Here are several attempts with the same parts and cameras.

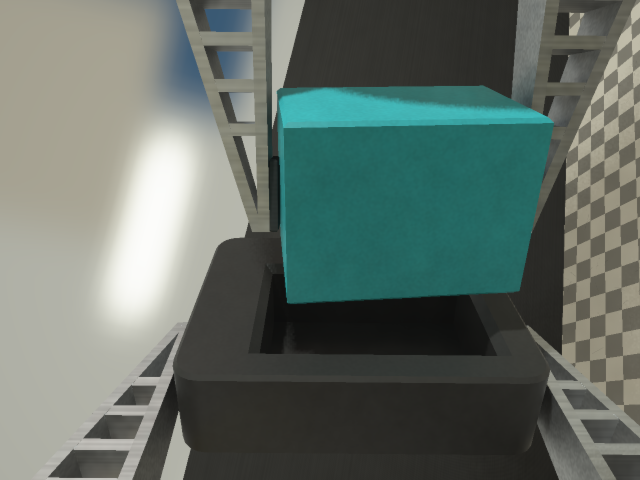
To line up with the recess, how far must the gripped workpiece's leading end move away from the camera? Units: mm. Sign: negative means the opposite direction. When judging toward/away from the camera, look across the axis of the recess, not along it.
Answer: -3
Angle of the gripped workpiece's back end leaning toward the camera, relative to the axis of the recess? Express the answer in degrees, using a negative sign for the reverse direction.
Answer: 0.0
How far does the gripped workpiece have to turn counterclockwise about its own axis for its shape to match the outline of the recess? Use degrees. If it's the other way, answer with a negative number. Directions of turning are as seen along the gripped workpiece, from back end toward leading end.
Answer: -6.4
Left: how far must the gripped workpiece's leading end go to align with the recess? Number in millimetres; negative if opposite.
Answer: +3
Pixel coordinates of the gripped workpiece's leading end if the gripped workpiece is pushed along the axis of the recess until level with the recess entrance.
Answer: [385, 298]

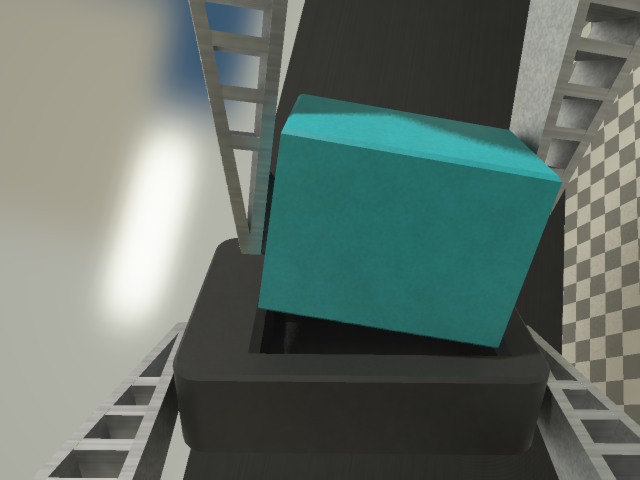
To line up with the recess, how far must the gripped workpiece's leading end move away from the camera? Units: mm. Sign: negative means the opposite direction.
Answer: +3
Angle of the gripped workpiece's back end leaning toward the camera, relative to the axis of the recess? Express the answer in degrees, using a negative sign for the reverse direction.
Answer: -1.1
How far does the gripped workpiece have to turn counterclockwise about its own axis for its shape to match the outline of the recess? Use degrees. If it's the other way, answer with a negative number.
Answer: +3.1
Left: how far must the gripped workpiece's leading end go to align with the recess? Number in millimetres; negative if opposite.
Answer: 0
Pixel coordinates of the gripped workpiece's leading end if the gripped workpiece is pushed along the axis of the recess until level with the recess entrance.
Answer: [373, 310]

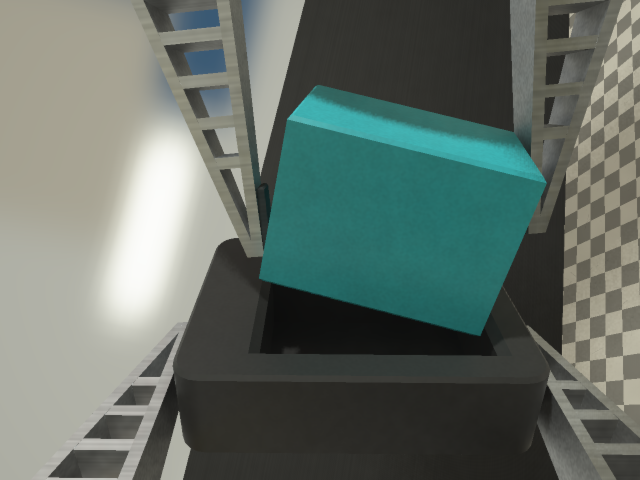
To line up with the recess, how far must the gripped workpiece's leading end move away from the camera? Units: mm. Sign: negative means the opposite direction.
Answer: -5
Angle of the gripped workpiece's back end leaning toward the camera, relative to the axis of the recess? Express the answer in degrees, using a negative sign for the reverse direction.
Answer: +0.4
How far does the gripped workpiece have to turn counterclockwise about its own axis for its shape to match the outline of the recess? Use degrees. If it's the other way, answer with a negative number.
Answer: +8.5
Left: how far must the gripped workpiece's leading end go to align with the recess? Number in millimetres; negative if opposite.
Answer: 0
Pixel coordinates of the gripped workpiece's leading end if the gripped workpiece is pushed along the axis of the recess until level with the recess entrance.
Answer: [371, 291]

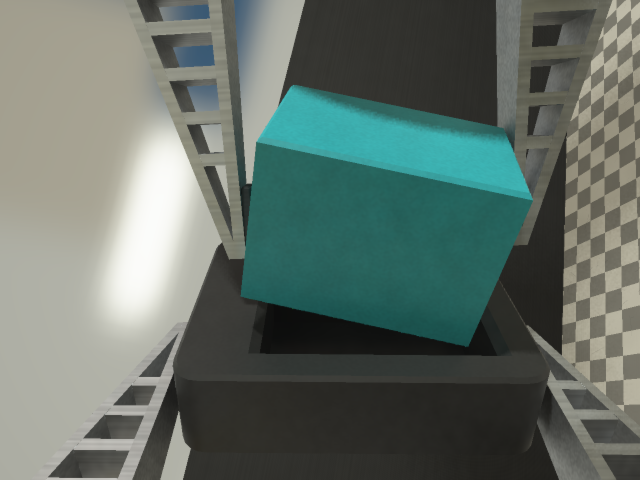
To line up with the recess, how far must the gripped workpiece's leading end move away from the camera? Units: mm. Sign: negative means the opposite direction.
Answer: -2
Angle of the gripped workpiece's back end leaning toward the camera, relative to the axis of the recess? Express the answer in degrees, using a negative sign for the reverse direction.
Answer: +6.7
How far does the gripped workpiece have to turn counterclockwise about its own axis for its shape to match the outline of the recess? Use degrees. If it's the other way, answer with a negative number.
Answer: +7.5
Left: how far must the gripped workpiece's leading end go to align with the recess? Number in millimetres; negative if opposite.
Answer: -3
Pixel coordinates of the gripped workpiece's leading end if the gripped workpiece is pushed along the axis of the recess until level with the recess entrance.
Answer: [358, 299]

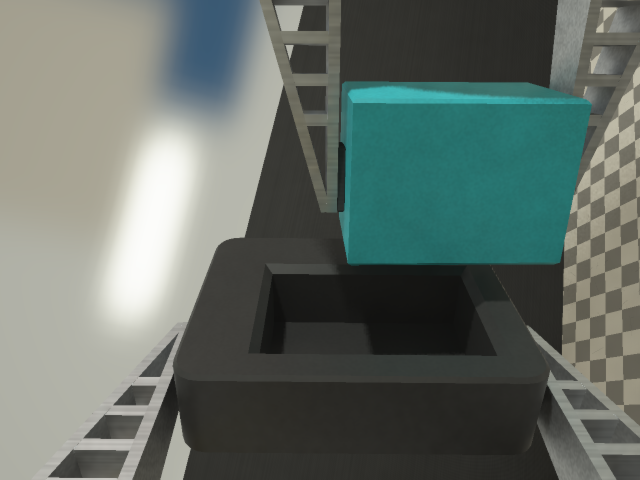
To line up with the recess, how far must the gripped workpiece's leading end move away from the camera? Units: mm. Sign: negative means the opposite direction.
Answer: -19
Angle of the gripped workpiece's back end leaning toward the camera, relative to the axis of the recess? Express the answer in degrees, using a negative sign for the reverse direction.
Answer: -3.8
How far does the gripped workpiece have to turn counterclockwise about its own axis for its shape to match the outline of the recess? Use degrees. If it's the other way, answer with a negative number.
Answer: -1.9
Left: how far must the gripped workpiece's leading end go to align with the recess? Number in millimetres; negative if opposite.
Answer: +14
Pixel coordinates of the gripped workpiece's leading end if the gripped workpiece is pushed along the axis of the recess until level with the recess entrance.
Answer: [433, 270]

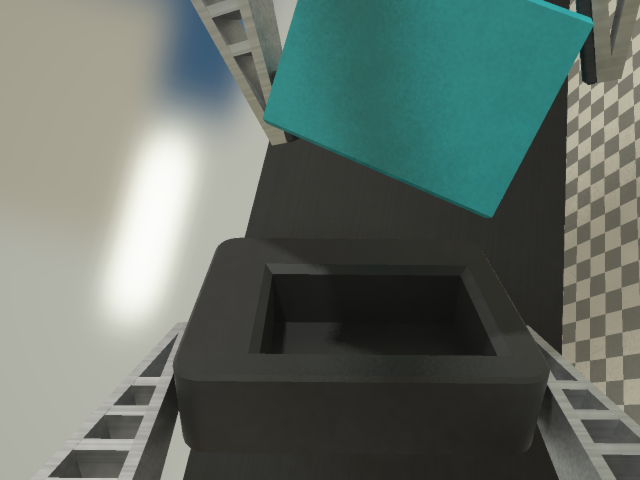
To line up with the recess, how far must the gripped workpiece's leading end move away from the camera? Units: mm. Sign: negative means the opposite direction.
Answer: -8
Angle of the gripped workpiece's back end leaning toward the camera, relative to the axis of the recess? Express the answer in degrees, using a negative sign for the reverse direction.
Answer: -3.0
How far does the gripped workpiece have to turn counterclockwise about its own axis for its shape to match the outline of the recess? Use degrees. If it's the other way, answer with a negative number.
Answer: +17.9
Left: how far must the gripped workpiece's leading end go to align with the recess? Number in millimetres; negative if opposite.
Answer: +1
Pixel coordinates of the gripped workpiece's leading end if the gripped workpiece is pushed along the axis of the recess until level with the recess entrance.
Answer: [377, 286]

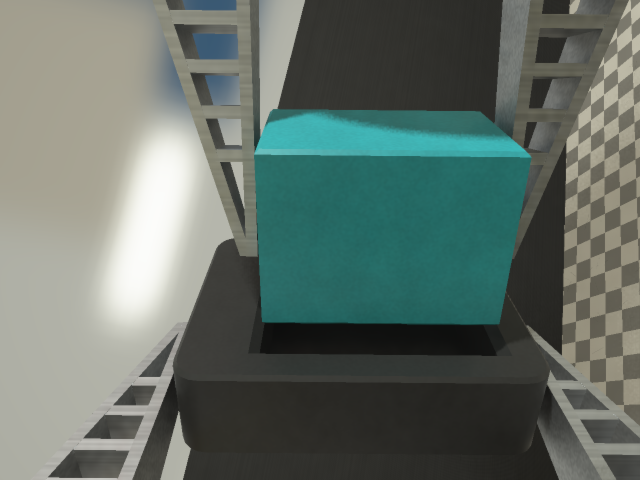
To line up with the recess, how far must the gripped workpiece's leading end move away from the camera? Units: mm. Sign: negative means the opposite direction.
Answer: 0
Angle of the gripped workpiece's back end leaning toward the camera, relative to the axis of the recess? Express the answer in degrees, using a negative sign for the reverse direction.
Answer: 0.0
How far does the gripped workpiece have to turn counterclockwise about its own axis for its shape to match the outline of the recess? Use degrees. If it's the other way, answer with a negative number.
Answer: 0.0
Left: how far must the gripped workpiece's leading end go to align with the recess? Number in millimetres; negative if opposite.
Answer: 0
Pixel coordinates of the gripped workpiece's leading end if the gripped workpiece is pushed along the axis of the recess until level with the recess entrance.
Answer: [372, 303]

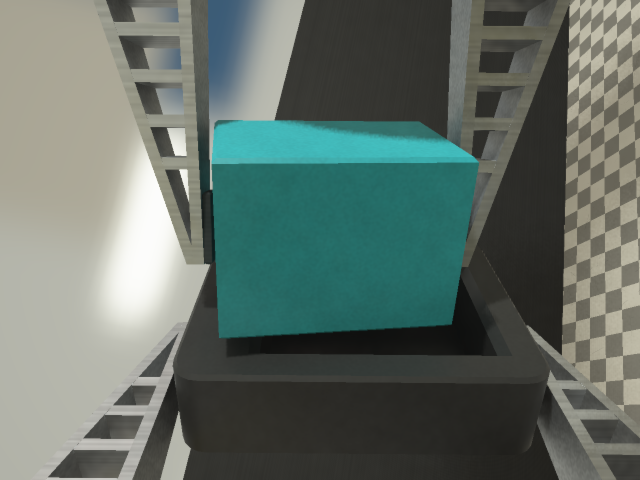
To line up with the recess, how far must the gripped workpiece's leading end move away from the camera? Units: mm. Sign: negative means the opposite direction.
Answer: +2
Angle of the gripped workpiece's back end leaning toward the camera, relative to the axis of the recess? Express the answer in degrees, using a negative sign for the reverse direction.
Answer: -2.3
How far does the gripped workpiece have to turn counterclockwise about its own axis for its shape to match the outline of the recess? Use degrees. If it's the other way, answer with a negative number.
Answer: -9.4
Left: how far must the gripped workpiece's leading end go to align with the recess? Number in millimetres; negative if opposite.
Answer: -11
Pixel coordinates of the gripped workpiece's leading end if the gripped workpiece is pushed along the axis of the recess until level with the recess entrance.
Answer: [325, 305]
